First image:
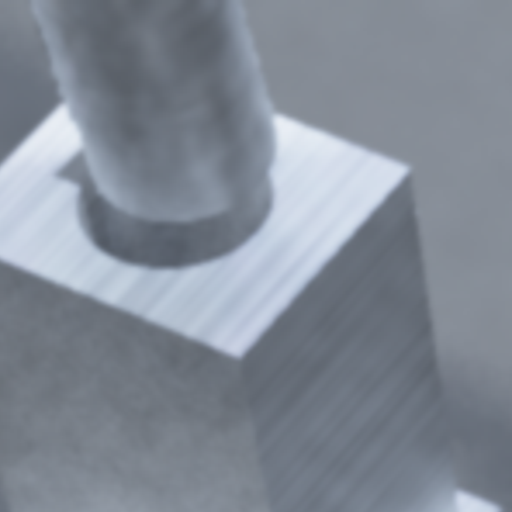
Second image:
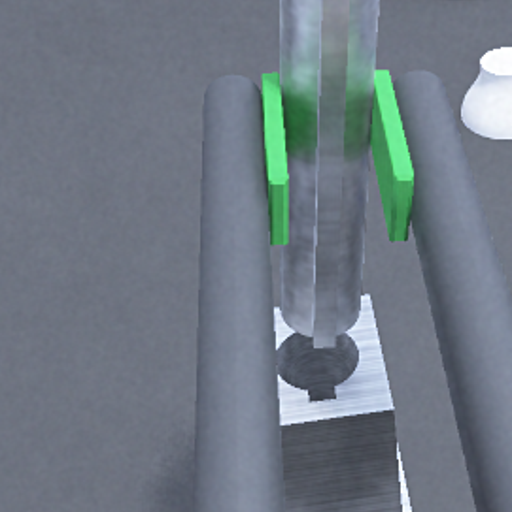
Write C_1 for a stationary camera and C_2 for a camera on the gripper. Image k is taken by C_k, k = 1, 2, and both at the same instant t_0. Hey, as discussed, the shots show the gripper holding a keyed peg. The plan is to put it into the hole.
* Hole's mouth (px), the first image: (175, 200)
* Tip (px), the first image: (184, 149)
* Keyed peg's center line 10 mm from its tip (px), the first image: (147, 34)
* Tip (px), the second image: (320, 308)
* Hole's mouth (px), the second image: (316, 357)
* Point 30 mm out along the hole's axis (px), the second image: (293, 193)
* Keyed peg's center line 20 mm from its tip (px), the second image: (323, 197)
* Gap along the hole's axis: 6.7 mm
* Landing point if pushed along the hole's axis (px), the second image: (324, 341)
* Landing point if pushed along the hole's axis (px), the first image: (200, 230)
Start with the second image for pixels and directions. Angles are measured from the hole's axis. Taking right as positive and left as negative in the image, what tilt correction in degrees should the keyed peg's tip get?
6.7°
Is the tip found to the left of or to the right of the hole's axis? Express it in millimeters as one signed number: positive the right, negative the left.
1.4
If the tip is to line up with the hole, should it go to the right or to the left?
Left
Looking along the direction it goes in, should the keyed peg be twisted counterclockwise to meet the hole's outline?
Yes.
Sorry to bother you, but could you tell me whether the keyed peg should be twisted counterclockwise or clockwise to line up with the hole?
Counterclockwise
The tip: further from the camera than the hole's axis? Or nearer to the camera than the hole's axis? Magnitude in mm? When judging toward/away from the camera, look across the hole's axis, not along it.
2.9 mm further
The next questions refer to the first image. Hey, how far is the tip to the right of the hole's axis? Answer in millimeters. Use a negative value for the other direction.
1.1
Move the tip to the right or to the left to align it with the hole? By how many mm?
1.1 mm left
